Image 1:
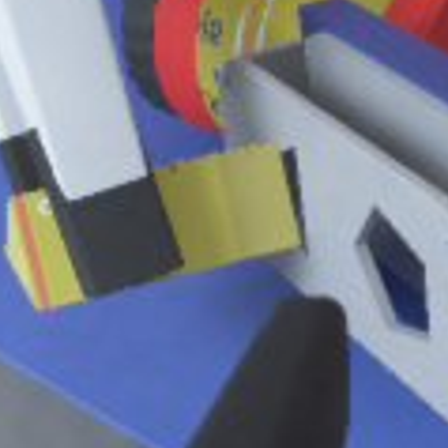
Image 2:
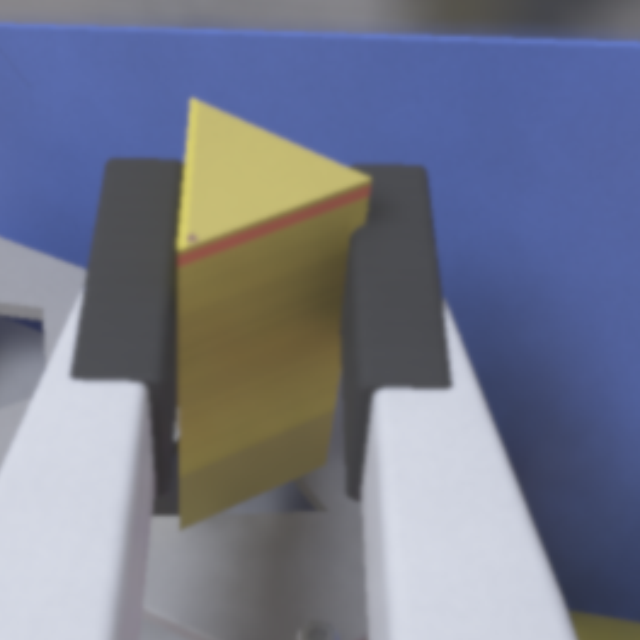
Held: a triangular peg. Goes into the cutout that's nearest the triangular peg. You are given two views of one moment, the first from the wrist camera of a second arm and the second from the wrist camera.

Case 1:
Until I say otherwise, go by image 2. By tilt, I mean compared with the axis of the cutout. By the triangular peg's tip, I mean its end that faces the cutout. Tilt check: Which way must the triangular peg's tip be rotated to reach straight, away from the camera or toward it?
The tip must be rotated 6° toward the camera.
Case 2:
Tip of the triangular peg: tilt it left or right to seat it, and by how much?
Right by 2°
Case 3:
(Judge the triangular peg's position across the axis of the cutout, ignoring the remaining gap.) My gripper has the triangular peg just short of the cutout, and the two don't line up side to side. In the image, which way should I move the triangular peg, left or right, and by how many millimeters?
Left, 1.2 mm
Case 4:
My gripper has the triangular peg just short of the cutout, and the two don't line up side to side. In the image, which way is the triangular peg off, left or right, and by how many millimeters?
Right, 1.2 mm
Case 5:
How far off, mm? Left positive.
-1.2 mm
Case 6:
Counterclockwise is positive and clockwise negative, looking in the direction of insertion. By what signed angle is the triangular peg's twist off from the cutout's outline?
+26°
